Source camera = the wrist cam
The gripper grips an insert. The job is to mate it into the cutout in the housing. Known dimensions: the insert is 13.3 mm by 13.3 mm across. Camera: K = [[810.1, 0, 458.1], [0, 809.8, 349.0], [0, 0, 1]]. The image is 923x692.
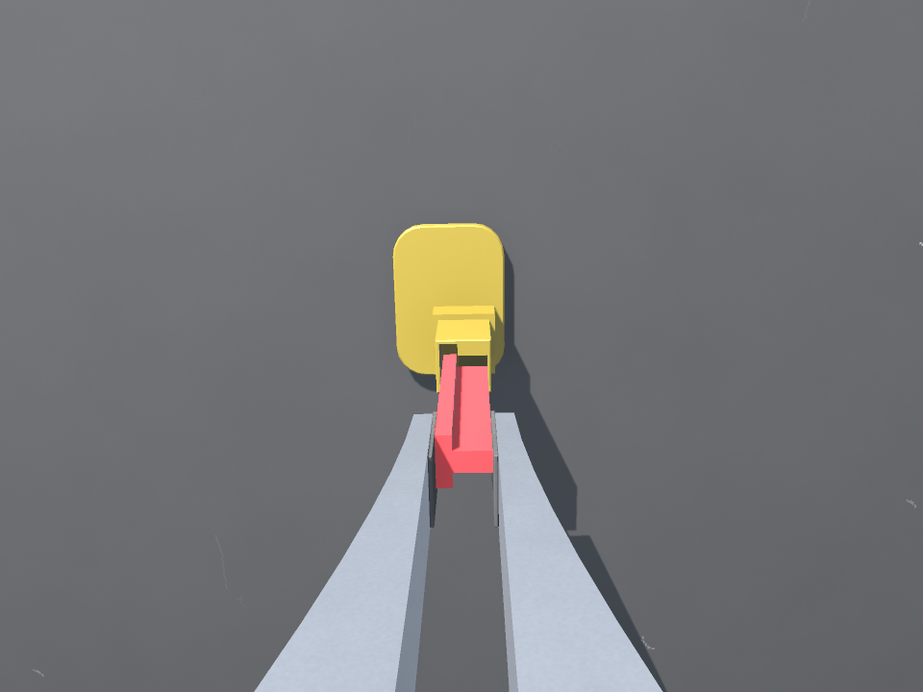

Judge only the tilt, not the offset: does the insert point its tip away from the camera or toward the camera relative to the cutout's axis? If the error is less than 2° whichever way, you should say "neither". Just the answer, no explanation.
neither

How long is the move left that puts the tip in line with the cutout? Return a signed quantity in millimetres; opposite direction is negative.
0.8

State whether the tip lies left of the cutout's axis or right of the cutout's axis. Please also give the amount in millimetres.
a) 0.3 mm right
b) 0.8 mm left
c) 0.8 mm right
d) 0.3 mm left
c

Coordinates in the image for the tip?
(465,374)

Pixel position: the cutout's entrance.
(463,366)

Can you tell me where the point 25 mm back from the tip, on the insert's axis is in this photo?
(465,402)

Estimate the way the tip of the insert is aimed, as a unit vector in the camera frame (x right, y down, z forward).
[0.01, -0.28, 0.96]

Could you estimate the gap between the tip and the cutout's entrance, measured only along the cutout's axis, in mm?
7.8

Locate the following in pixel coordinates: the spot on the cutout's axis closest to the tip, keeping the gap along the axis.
(463,374)

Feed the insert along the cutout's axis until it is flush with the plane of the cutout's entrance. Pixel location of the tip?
(465,367)
